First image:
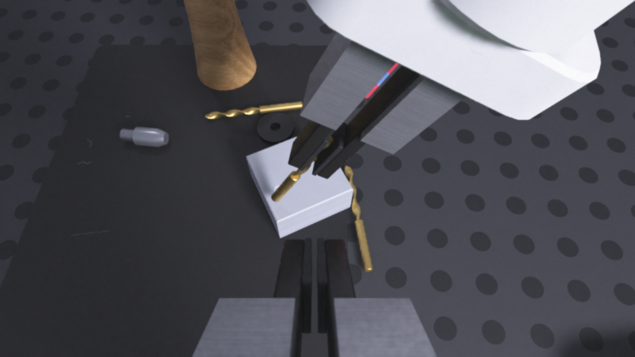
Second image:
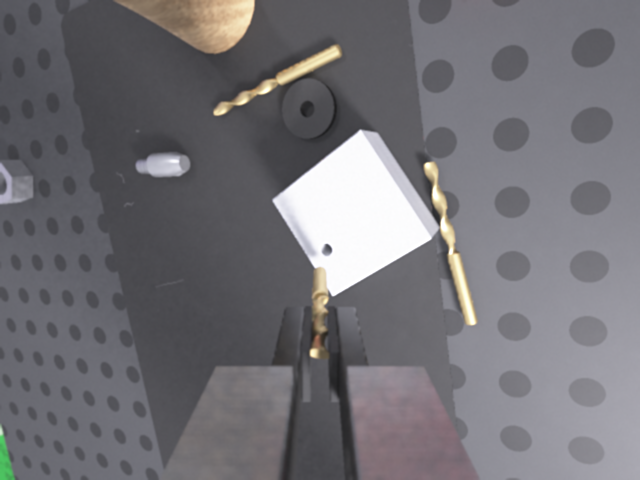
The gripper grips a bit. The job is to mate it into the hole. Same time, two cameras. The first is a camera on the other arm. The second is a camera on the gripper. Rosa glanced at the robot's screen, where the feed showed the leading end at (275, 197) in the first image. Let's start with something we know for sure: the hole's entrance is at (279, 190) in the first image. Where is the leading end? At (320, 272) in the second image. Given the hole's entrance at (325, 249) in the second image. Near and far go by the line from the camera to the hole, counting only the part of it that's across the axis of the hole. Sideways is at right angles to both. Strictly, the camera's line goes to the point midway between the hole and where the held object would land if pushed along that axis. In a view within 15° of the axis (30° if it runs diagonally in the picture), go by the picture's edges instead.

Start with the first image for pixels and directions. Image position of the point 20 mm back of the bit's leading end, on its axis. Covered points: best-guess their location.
(285, 186)
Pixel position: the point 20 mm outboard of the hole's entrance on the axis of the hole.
(277, 176)
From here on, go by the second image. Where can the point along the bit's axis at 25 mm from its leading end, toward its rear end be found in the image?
(320, 287)
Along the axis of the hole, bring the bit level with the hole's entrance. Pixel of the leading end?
(325, 268)
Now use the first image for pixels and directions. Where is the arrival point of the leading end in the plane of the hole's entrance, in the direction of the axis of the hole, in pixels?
(276, 202)
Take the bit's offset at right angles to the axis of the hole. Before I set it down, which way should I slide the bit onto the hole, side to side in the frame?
Right
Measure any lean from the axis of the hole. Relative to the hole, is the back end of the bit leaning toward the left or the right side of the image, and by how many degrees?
Toward the right side, 22 degrees
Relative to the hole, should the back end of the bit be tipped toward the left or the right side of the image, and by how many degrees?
Toward the left side, 22 degrees
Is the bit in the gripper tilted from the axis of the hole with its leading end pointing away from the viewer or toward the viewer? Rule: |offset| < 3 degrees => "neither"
away
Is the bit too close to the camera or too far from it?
Too close
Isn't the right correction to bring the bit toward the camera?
No
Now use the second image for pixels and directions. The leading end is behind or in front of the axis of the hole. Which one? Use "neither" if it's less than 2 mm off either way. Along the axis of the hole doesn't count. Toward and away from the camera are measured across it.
behind
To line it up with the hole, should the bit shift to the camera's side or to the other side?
the camera's side
